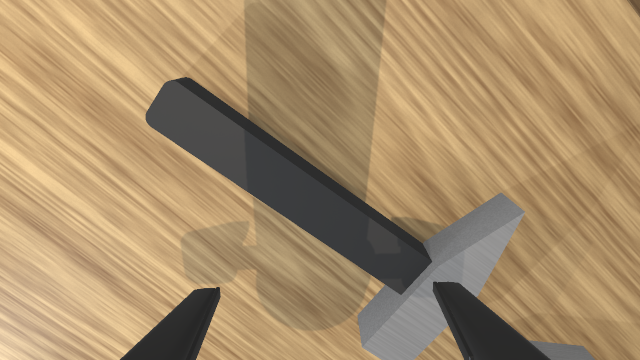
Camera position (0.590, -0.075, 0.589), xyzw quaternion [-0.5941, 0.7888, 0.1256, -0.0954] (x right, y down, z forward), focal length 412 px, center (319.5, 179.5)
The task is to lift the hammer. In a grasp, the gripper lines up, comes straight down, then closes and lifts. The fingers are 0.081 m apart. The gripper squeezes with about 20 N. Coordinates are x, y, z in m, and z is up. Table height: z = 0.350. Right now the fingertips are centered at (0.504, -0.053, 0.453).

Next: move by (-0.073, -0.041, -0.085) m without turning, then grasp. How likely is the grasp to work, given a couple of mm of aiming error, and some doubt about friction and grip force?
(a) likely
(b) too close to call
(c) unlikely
b

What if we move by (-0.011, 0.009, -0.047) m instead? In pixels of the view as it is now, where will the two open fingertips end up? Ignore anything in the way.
(231, 261) and (394, 256)

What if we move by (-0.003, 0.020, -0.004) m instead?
(177, 305) and (382, 300)
